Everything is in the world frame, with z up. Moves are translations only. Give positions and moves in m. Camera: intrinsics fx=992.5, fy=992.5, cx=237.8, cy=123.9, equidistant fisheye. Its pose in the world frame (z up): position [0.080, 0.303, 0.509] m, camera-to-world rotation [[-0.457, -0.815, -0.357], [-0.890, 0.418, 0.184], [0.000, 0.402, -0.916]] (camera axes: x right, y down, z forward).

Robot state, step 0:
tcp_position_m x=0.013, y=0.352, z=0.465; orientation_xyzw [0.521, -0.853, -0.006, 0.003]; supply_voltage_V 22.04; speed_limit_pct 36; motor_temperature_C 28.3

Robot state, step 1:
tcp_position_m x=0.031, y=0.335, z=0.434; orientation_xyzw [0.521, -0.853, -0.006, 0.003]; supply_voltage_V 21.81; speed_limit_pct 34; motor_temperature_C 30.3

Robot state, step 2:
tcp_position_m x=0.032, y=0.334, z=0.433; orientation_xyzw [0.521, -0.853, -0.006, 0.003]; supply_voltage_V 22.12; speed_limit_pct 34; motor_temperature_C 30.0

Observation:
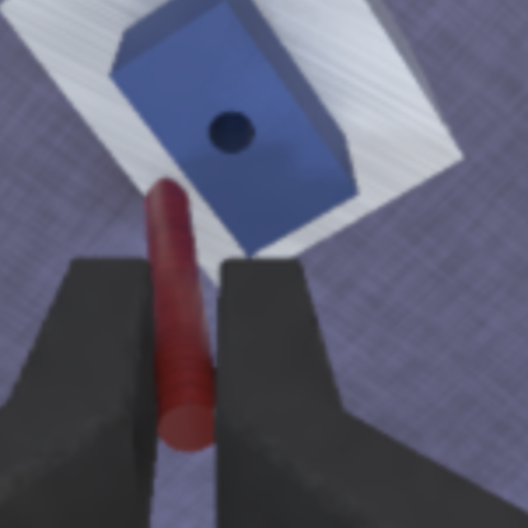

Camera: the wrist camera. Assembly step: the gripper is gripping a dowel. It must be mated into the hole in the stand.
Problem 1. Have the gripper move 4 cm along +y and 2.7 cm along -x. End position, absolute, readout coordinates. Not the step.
x=0.005, y=0.374, z=0.433
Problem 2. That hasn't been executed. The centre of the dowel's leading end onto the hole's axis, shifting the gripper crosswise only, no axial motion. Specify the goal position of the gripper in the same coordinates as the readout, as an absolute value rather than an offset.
x=0.031, y=0.325, z=0.433
